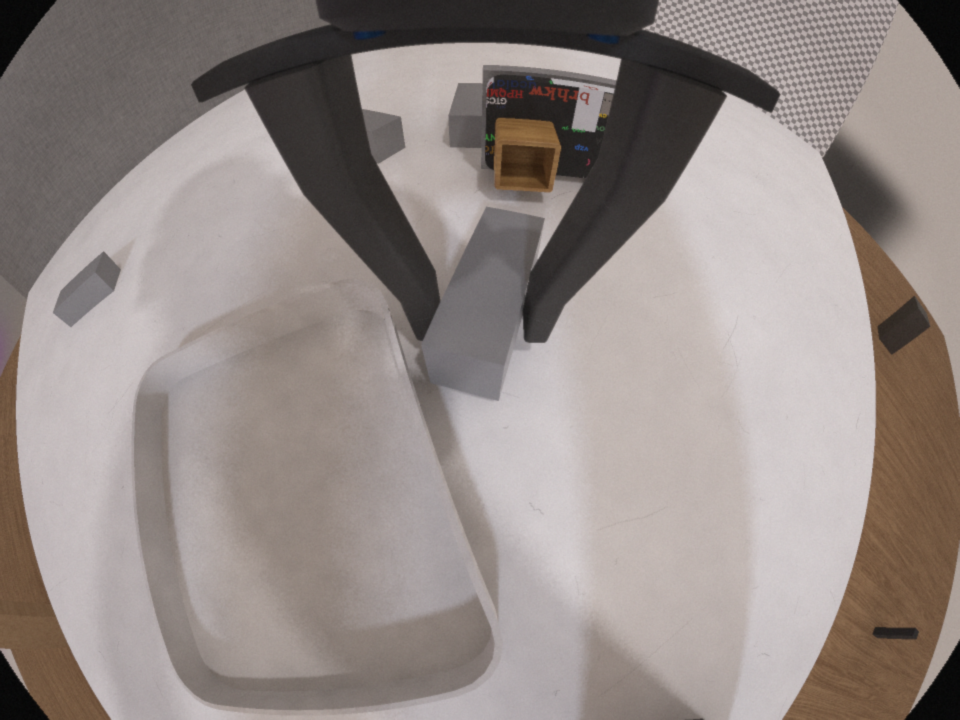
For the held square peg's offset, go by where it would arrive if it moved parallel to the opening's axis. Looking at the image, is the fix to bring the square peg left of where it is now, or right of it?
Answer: The fix is to bring it right.

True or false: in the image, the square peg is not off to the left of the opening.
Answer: False

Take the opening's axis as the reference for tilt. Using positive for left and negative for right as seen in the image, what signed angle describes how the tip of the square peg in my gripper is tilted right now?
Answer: -13.9°

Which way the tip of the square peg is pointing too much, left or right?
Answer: It points too much to the right.

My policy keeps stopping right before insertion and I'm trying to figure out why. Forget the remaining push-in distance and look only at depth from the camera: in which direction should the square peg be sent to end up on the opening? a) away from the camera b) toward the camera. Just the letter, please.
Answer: b

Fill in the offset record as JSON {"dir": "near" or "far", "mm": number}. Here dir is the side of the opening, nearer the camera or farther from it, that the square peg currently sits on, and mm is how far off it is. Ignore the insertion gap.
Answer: {"dir": "far", "mm": 11.7}

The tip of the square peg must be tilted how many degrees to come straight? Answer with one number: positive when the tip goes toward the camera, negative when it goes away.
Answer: +6.6°
